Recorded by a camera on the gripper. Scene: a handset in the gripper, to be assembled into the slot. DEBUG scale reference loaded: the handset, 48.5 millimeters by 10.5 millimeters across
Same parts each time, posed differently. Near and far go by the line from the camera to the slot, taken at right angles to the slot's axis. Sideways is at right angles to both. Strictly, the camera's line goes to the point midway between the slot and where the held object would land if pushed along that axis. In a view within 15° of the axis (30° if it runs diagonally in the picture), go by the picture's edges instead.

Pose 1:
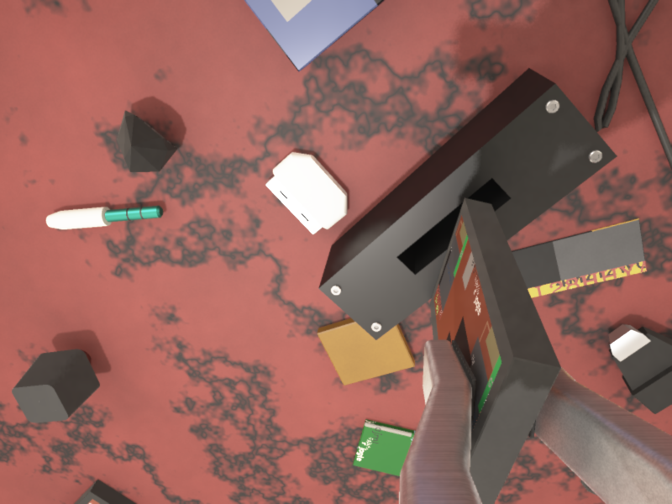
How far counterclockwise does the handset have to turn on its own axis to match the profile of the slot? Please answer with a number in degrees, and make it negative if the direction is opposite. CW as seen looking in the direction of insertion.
-32.6
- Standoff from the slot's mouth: 1 mm

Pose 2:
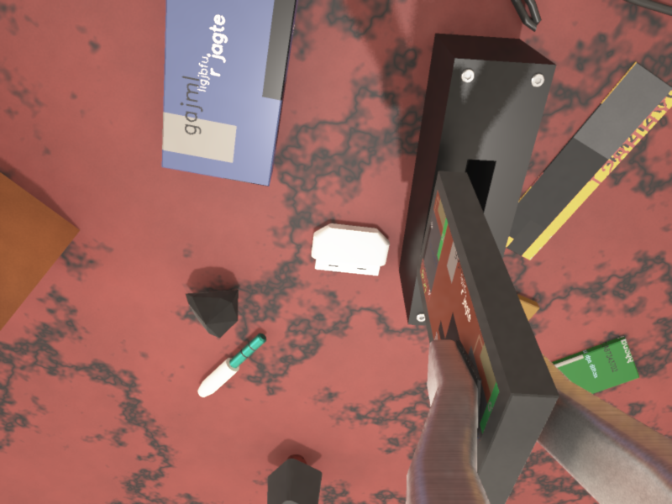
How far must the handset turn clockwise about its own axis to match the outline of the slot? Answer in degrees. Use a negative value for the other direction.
-0.9
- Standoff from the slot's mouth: 11 mm

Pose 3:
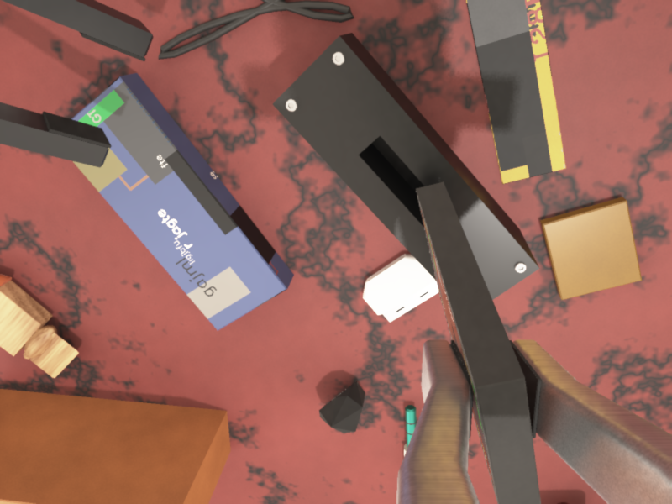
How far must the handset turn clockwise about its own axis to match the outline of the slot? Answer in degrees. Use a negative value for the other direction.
-28.2
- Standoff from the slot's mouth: 7 mm

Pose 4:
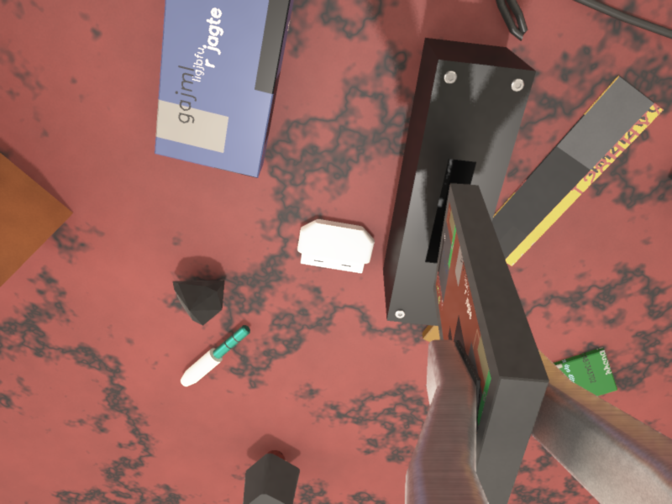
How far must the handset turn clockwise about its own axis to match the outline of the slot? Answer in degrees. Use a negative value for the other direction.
3.9
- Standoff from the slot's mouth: 17 mm

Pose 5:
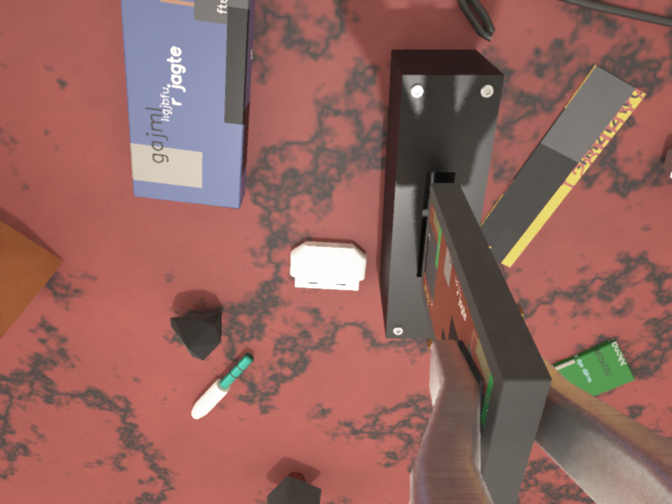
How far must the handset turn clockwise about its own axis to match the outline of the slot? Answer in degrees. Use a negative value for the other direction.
0.0
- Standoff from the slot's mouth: 9 mm

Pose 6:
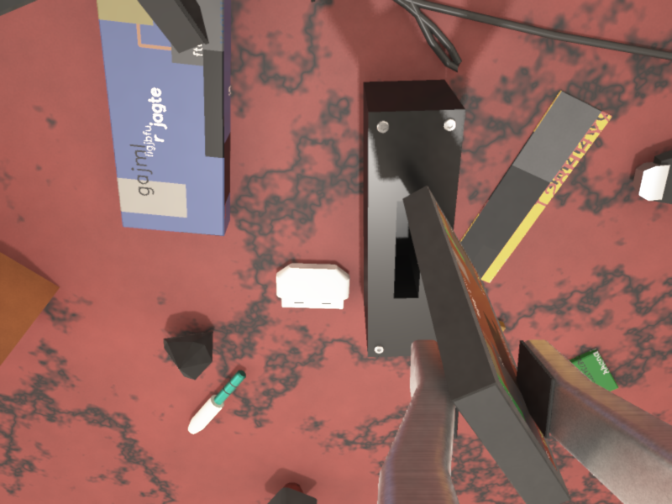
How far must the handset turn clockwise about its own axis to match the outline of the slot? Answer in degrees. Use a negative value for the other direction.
30.3
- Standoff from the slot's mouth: 12 mm

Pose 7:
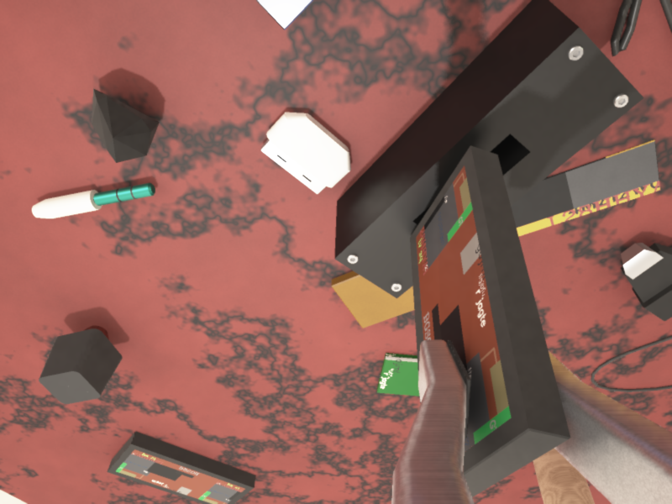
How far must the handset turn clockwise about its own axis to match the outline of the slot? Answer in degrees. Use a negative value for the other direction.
19.2
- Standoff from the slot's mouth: 5 mm

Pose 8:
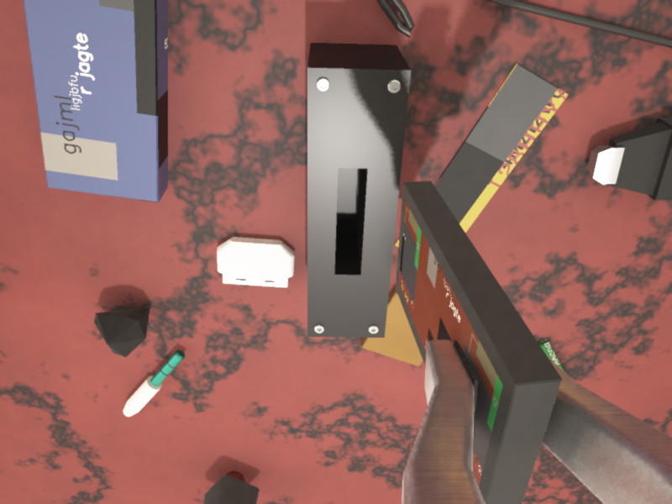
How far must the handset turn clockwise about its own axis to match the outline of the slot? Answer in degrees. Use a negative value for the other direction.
1.6
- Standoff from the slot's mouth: 8 mm
